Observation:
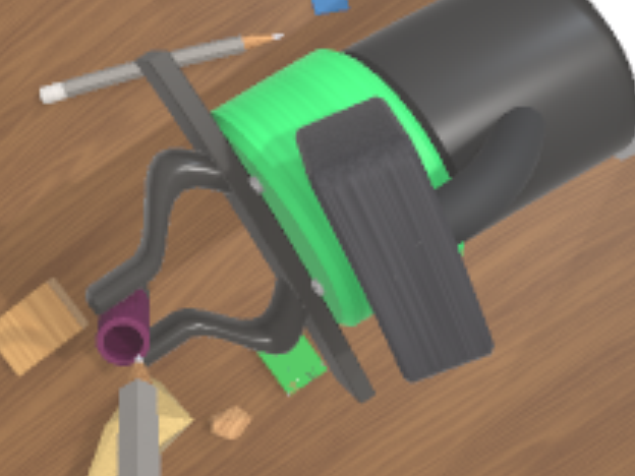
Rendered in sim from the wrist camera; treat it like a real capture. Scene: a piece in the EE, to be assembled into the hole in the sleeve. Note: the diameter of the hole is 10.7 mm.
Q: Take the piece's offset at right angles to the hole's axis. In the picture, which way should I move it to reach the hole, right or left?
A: left
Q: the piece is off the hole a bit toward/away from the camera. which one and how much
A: away, 2.2 mm
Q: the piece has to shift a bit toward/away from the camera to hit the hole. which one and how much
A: toward, 2.2 mm
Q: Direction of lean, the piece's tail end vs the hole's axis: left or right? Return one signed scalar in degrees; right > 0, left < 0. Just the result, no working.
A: 0
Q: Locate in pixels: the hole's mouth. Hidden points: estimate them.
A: (123, 342)
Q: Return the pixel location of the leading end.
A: (138, 356)
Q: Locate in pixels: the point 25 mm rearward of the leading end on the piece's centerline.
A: (138, 401)
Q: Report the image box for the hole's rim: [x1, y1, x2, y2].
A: [103, 324, 143, 360]
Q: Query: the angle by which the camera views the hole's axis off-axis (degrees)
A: 25
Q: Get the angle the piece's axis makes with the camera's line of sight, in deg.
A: 26
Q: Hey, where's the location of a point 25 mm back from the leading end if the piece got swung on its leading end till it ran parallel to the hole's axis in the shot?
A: (138, 401)
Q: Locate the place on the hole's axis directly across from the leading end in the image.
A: (122, 348)
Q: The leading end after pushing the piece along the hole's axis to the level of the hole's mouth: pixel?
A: (138, 350)
